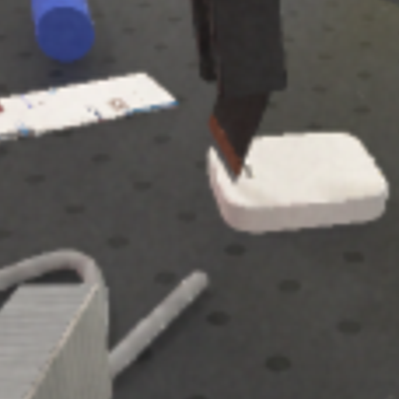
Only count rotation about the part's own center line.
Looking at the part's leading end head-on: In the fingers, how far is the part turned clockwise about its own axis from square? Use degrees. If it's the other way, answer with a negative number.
25

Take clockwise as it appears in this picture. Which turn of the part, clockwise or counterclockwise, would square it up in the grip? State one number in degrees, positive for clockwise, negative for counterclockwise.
25

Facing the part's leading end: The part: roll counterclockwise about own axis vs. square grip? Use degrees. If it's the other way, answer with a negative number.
-25
